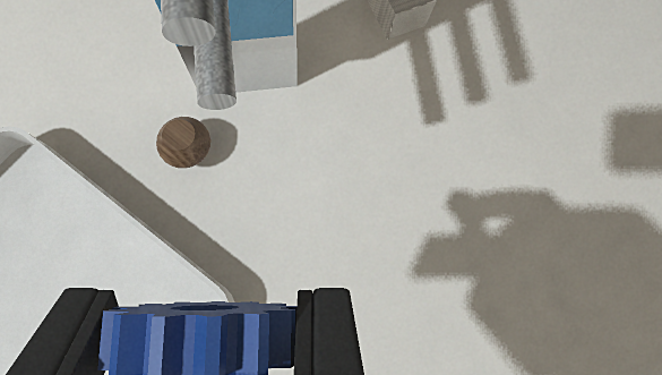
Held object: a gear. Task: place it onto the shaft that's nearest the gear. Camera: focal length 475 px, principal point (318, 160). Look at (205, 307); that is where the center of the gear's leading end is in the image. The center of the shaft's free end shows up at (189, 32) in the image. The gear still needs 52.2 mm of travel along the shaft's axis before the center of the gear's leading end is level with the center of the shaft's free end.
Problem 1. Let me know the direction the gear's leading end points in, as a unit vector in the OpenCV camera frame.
[0.00, -0.98, 0.22]

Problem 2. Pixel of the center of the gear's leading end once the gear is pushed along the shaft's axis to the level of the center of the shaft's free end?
(189, 32)

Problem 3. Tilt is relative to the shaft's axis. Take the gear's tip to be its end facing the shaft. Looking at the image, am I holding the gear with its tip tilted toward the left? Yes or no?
No

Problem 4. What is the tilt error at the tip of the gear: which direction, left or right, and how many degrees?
Right, 6°

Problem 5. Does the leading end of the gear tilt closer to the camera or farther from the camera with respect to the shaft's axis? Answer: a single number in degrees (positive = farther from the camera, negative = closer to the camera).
-5

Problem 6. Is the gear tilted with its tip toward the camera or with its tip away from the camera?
It's tilted 5° with its tip toward the camera.

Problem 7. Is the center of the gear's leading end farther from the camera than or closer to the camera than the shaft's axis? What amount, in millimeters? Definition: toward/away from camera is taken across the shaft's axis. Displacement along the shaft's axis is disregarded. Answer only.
0.1 mm farther

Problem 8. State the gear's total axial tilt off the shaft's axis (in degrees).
8
